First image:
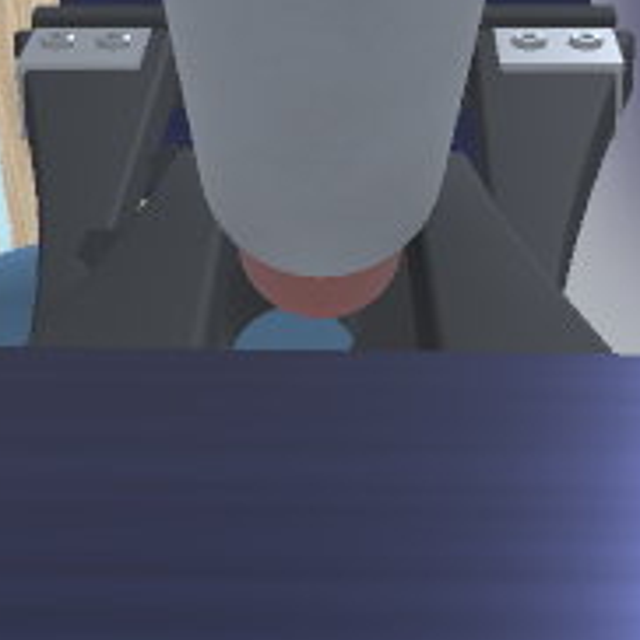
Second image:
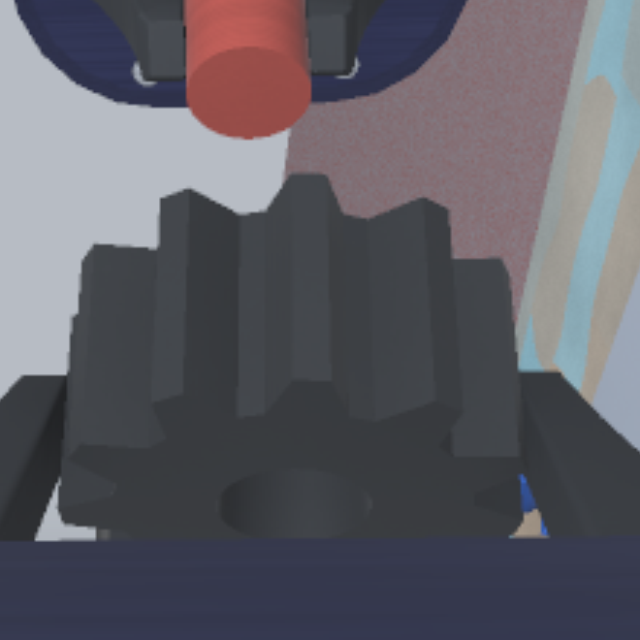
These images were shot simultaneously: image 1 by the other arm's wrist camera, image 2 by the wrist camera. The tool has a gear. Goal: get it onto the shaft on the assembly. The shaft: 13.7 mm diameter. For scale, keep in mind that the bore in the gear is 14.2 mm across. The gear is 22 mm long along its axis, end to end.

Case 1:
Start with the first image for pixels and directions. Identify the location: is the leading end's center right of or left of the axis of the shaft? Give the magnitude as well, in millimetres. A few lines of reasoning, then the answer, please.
Leading end at x=284, y=317, shaft at x=320, y=238
Gap along the axis ≈ 30.2 mm
Pushed straight on, it lands at x=279, y=247
Its miss has a component of 40.6 px left
Scale that way ≈ 12.03 px/mm
Offset = 40.6 / 12.03 = 3.4 mm
=> 3.4 mm left

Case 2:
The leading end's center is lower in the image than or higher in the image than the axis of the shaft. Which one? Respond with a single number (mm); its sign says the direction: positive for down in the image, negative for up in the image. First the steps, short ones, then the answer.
Leading end at x=284, y=317, shaft at x=320, y=238
Gap along the axis ≈ 30.2 mm
Pushed straight on, it lands at x=279, y=247
Its miss has a component of 9.6 px down in the image
Scale that way ≈ 11.66 px/mm
Offset = 9.6 / 11.66 = 0.8 mm
=> 0.8

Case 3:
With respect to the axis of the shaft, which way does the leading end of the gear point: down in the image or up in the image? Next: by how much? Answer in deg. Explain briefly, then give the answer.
Leading end at x=284, y=317
10 mm back along its center line: x=289, y=342
If it were straight, that would be at x=286, y=336
The difference has a component of 6.7 px down in the image
At about 9.62 px/mm, that's 6.7 / 9.62 = 0.7 mm
Its back end leans asin(0.7 / 10) = 4° that way, so its leading end points up in the image
=> 4 degrees up

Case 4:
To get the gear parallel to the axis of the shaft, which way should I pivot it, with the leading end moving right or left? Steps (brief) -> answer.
Leading end at x=284, y=317
10 mm back along its center line: x=289, y=342
If it were straight, that would be at x=286, y=336
The difference has a component of 3.6 px right
At about 9.79 px/mm, that's 3.6 / 9.79 = 0.4 mm
Its back end leans asin(0.4 / 10) = 2° that way, so its leading end points left
=> Right
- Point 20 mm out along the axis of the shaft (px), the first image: x=319, y=287
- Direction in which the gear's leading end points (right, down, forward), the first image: [-0.03, -0.35, -0.94]
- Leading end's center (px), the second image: x=292, y=314
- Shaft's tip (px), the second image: x=248, y=94
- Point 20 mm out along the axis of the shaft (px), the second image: x=254, y=232
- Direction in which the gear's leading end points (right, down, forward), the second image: [-0.01, -0.85, 0.53]
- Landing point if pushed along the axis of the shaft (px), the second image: x=279, y=99
